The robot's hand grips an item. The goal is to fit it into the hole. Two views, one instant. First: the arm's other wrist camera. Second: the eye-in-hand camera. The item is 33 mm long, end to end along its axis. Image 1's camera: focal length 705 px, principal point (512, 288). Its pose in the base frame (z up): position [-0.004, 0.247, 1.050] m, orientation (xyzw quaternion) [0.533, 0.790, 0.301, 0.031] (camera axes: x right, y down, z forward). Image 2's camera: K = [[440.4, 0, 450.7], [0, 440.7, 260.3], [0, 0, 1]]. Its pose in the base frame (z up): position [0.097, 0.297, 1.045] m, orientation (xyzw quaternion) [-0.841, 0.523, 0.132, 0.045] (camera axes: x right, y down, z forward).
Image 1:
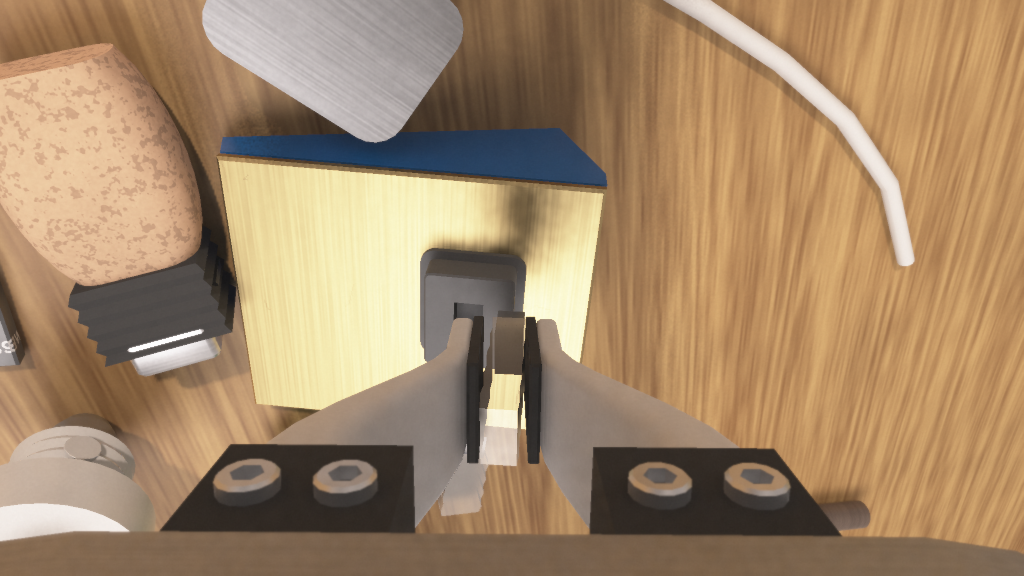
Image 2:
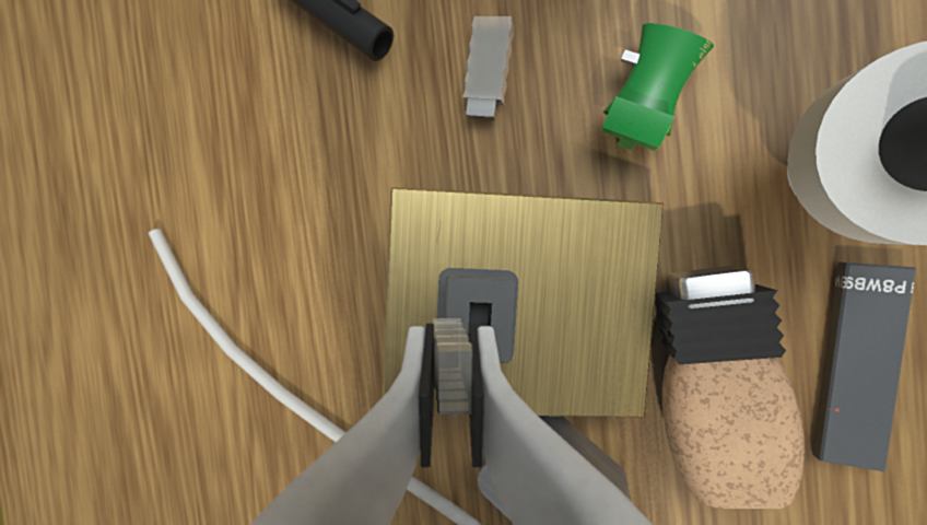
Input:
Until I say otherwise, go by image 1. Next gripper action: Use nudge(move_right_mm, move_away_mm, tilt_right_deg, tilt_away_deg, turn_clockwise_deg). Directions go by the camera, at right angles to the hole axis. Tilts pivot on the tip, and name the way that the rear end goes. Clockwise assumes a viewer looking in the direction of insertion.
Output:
nudge(-9.4, 4.6, 0, 0, 3)
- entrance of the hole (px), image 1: (467, 324)
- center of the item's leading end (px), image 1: (511, 330)
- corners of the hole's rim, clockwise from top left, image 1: (454, 302), (483, 304), (481, 345), (452, 342)
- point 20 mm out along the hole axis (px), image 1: (455, 381)
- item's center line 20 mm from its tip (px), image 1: (504, 390)
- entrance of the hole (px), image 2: (479, 321)
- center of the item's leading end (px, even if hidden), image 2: (445, 339)
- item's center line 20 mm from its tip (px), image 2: (451, 362)
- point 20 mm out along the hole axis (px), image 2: (491, 339)
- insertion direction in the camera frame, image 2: [-0.07, -0.08, 0.99]
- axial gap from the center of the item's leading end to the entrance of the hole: 6.2 mm
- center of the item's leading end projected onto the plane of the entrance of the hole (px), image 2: (444, 333)
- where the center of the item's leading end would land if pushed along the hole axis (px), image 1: (513, 313)
